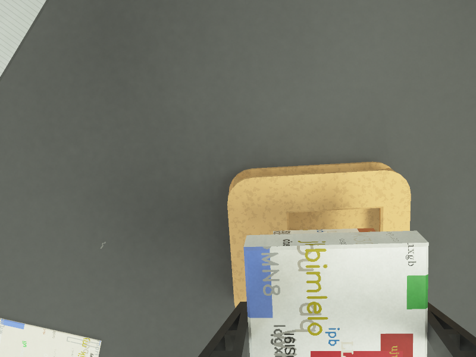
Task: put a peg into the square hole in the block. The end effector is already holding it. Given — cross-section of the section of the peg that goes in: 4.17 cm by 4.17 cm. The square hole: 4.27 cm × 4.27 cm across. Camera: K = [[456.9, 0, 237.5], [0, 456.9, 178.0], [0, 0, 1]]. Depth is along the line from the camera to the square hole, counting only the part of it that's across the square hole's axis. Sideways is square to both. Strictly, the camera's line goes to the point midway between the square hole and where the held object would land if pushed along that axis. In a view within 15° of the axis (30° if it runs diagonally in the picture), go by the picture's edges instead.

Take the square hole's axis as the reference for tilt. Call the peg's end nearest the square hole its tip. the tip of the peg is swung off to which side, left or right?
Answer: right

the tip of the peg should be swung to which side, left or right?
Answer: left

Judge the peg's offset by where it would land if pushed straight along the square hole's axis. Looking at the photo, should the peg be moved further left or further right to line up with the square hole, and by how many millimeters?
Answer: Further right, 8.5 mm

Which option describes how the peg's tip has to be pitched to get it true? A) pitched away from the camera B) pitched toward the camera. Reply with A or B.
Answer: B
